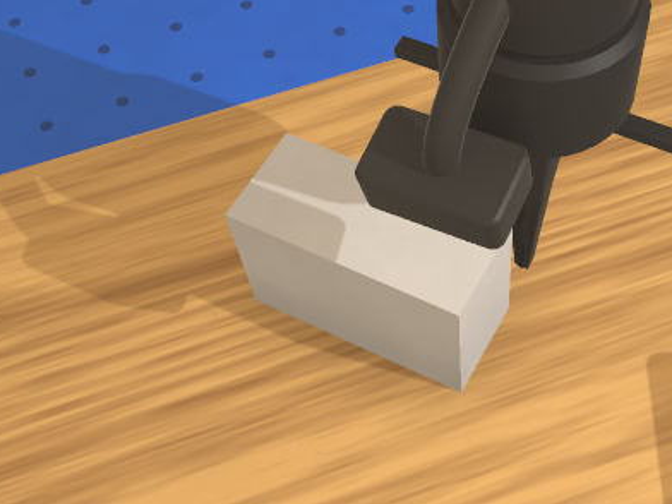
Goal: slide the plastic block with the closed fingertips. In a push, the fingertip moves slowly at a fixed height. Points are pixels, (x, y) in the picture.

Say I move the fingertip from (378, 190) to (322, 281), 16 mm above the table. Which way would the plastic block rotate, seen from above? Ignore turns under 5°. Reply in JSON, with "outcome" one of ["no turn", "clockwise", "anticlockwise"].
{"outcome": "anticlockwise"}
